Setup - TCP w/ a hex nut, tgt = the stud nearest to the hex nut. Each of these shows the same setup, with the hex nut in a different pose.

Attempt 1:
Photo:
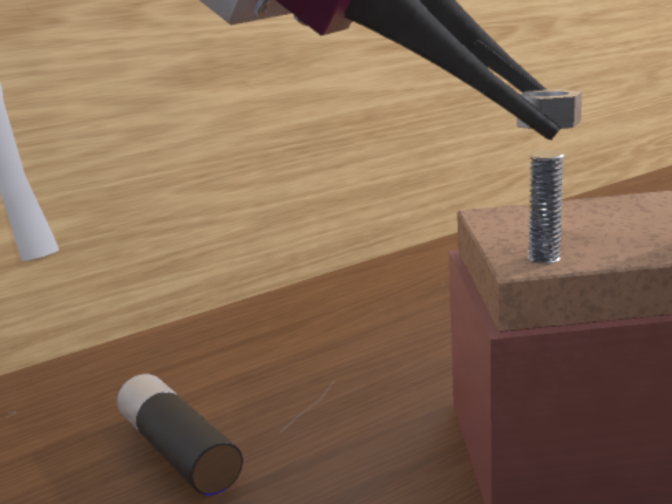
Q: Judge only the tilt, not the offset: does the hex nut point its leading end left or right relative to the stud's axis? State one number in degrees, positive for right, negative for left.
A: 0
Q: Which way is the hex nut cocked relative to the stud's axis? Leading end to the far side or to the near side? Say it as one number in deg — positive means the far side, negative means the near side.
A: -2
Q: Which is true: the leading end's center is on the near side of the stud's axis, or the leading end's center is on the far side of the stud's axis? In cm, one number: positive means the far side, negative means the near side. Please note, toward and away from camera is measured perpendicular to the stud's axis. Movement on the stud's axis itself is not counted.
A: +0.30
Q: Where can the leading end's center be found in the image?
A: (548, 125)

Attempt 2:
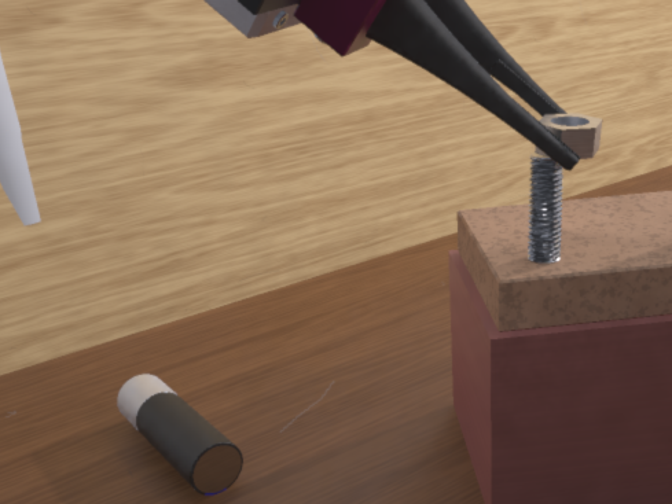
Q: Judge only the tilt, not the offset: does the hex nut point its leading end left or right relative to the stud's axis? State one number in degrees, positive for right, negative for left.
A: -3
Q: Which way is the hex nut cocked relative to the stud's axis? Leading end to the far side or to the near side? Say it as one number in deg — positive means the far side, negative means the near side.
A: +3
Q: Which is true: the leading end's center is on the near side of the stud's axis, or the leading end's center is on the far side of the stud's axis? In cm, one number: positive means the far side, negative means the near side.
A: -0.07
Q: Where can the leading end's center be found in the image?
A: (567, 151)

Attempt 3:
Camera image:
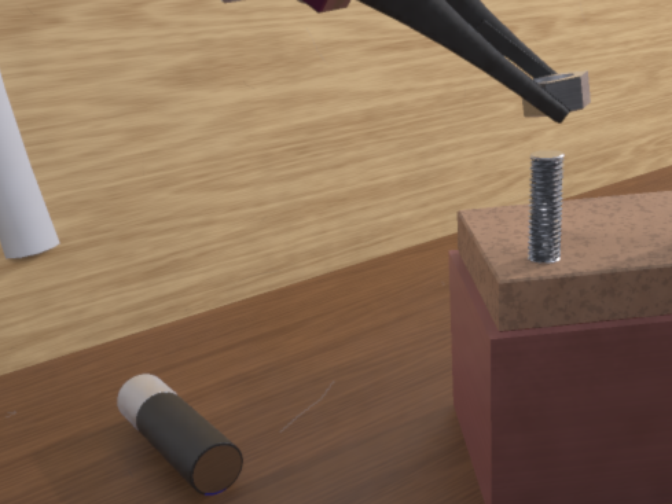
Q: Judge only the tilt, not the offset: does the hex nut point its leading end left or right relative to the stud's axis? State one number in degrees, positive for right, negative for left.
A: +8
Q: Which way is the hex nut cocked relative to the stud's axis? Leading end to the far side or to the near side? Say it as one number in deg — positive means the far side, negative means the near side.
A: -2
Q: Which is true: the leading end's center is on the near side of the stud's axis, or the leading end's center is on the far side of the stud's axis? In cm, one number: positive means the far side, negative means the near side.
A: -0.42
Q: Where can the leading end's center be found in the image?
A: (557, 110)

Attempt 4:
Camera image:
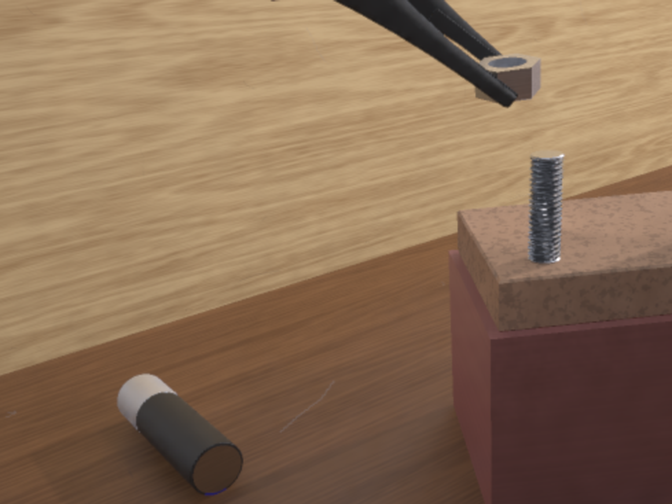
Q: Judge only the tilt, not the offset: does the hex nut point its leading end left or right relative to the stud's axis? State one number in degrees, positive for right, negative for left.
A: +1
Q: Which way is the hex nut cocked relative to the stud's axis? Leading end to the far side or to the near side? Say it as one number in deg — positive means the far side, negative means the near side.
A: +7
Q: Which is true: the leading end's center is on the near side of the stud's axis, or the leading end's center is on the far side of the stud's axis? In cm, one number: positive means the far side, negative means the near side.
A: +0.23
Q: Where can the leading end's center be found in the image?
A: (507, 93)

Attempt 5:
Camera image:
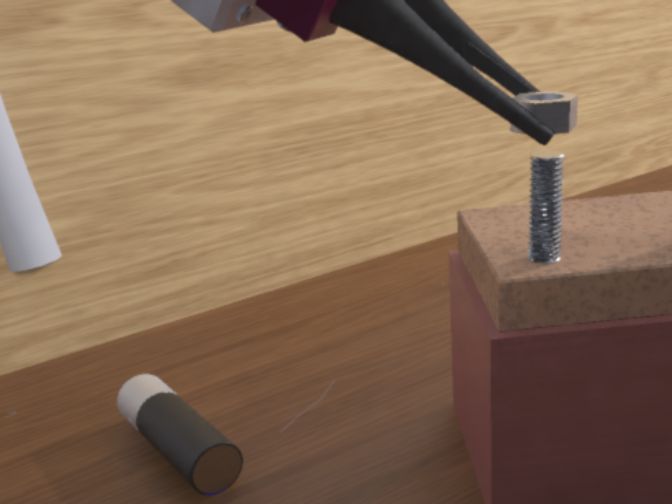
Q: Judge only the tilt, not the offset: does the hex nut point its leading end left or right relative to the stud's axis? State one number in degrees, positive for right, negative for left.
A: 0
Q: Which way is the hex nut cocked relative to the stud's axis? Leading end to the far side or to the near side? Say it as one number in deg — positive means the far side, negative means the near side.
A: 0
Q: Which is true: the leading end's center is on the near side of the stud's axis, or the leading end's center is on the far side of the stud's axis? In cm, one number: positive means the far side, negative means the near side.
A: -0.49
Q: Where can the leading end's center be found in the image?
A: (543, 129)

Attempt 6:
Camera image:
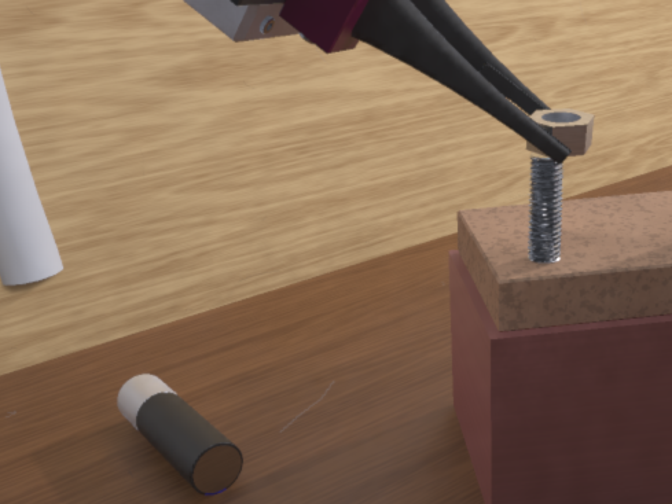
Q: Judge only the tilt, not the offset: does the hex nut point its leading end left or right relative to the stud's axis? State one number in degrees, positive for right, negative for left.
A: -2
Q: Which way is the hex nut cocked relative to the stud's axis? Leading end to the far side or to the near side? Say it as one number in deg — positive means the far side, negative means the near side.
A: +4
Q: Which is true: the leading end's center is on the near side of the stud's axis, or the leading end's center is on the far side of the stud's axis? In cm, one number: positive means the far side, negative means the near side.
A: -0.39
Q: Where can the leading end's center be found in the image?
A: (558, 148)

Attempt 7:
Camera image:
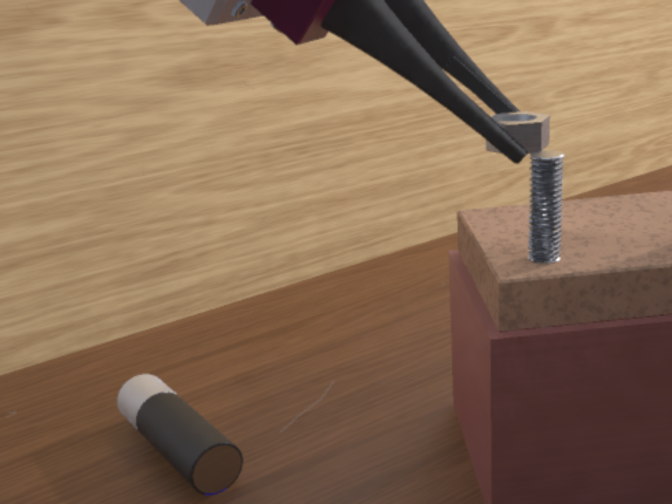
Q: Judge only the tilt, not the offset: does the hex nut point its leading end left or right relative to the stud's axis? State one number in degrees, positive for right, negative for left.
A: 0
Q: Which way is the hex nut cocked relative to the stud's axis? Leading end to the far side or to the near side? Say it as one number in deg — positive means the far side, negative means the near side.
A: 0
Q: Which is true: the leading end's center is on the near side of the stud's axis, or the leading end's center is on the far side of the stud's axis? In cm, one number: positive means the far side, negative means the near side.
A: +0.18
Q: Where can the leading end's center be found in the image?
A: (517, 147)

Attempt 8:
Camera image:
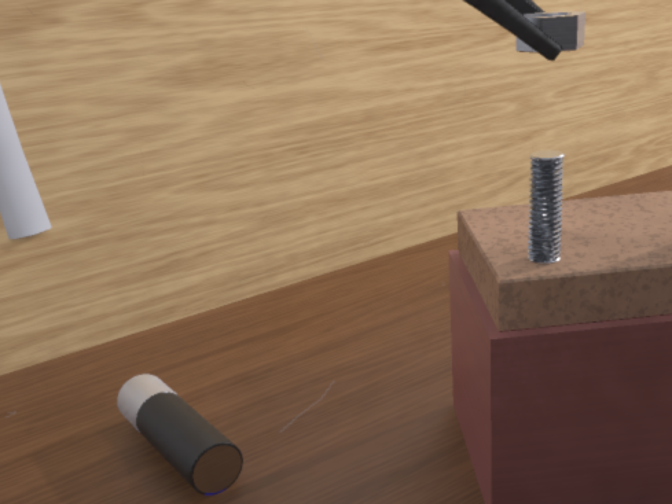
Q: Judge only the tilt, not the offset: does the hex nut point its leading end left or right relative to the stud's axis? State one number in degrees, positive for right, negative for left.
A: 0
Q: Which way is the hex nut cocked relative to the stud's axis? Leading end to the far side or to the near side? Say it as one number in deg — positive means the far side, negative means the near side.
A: 0
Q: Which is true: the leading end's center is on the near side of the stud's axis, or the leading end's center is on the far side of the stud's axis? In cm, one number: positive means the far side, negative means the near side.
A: 0.00
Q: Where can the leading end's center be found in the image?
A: (550, 49)
